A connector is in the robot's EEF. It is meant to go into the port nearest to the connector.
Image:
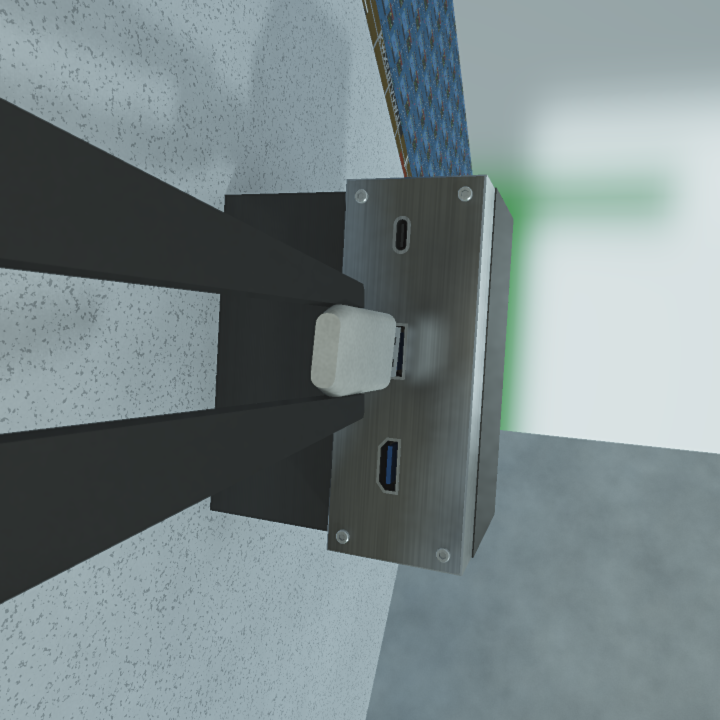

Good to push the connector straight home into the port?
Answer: Not yet. Turn the connector 2° anticlockwise, as seen from its rear end. Then push it straight in.
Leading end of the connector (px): (391, 351)
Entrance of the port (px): (394, 351)
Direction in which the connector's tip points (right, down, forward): [0.34, 0.00, 0.94]
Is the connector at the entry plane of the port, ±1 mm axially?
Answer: No
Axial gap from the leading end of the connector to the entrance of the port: 3.8 mm
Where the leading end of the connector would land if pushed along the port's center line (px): (394, 351)
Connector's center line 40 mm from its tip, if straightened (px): (337, 354)
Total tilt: 1°
